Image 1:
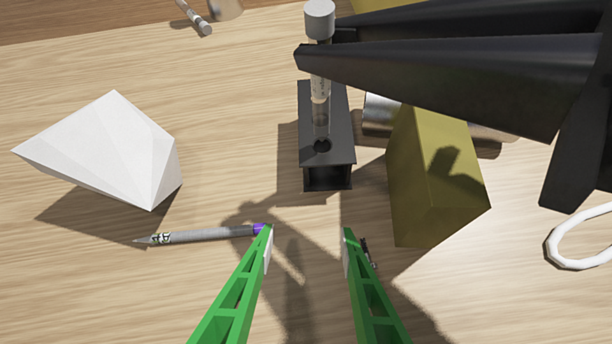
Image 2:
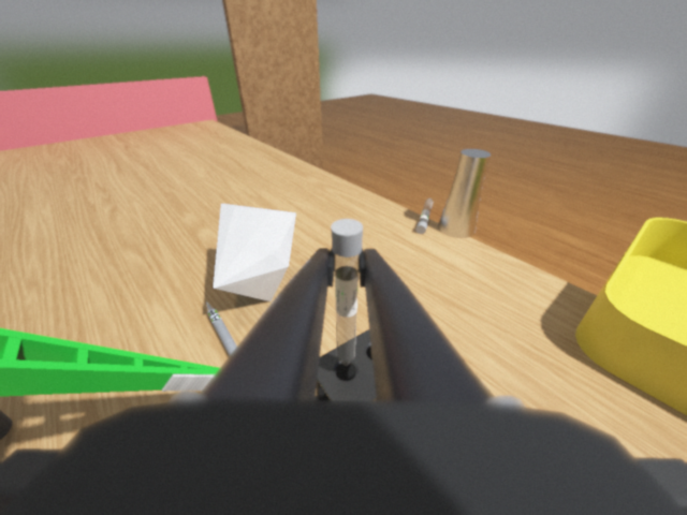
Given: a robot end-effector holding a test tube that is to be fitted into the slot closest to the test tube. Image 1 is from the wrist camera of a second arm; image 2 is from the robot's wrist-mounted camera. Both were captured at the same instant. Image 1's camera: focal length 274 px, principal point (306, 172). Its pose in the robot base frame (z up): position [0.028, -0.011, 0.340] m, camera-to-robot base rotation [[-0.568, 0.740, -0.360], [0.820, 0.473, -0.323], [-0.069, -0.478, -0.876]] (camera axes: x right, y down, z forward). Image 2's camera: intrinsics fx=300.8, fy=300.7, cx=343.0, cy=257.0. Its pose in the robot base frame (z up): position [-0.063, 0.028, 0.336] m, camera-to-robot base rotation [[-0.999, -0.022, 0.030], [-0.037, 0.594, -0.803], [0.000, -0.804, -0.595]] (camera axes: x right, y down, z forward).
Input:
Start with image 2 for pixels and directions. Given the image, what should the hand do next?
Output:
It's lined up and straight, so guide it straight in.
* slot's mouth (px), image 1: (322, 145)
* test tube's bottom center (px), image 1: (321, 140)
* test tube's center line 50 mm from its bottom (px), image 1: (320, 83)
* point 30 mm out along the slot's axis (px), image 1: (321, 116)
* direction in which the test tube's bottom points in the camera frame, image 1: [0.06, 0.48, 0.88]
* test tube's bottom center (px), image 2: (345, 363)
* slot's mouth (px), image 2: (345, 370)
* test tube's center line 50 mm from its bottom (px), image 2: (346, 299)
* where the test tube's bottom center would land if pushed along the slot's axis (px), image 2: (345, 370)
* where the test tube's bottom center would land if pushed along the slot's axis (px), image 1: (322, 145)
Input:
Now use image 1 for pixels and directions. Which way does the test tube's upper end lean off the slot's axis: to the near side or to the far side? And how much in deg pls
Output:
near side, 0.1°
